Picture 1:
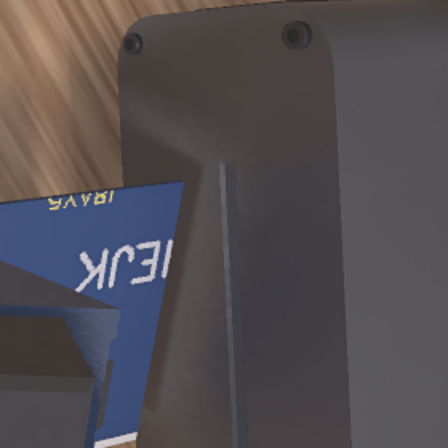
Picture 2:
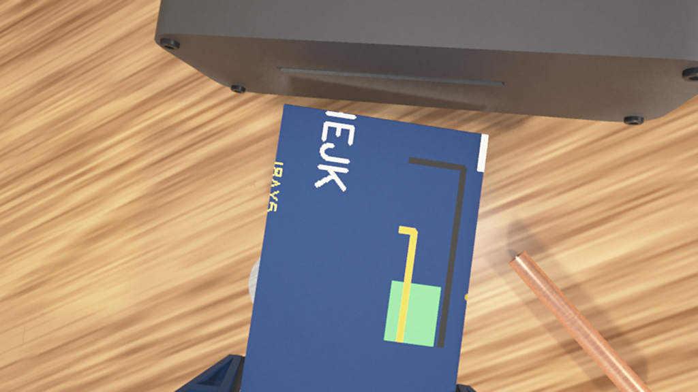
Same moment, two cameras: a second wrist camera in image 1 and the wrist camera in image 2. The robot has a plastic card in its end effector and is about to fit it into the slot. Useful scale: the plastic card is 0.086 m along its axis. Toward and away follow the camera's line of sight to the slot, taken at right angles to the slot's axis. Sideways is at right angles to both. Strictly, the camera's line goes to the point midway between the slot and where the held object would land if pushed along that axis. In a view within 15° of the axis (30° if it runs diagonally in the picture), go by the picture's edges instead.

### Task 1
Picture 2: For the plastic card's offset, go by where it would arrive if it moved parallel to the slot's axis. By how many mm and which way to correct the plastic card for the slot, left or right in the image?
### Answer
2.1 mm left
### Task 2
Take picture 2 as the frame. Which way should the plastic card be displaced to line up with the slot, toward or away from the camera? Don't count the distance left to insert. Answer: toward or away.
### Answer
toward
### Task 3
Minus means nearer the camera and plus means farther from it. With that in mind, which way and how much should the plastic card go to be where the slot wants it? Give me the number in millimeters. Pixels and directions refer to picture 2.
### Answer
-8.7 mm
